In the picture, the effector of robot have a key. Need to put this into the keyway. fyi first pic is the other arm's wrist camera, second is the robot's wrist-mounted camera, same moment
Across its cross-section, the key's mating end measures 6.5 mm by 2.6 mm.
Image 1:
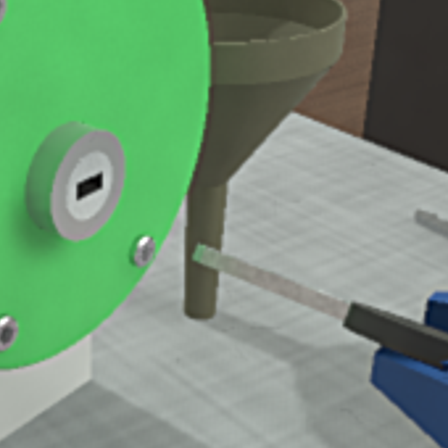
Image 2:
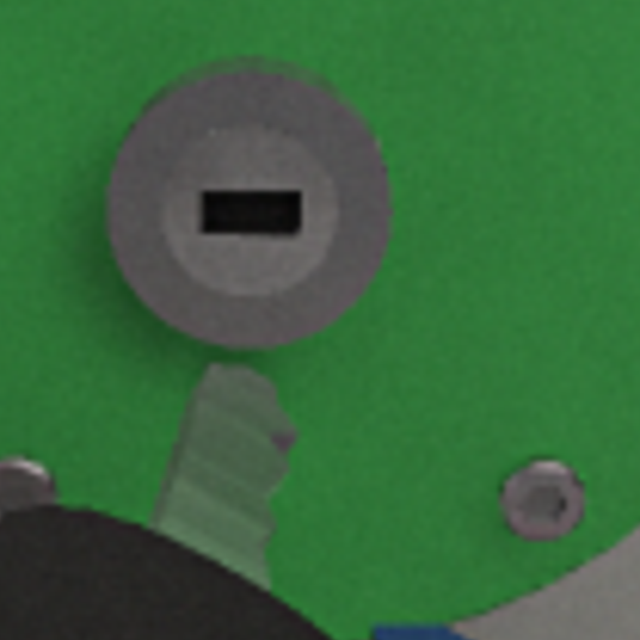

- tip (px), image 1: (198, 251)
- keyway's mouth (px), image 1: (89, 186)
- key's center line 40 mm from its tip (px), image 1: (425, 342)
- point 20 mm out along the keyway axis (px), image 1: (182, 218)
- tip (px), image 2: (249, 392)
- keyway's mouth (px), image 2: (249, 212)
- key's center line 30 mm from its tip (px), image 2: (202, 603)
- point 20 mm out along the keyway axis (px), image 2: (244, 293)
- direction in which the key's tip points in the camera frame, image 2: [0.10, -0.23, 0.97]
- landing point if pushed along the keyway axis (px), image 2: (254, 283)
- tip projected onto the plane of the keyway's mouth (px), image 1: (90, 212)

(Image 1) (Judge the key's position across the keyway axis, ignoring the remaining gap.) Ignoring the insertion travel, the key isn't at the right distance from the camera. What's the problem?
It's too far from the camera.

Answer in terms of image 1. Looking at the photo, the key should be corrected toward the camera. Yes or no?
Yes

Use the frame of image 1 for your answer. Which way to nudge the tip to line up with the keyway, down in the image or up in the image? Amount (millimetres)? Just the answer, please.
up, 4.3 mm

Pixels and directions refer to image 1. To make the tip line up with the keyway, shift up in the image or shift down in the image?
up

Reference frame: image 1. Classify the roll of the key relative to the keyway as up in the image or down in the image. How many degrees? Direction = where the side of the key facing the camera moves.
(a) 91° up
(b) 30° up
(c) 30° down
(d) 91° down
b

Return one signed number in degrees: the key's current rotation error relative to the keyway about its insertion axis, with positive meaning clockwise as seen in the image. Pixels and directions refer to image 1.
30

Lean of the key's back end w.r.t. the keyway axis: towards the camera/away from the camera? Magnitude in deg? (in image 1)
towards, 3°

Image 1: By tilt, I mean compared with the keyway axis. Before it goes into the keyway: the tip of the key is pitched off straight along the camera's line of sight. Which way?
Away from the lens
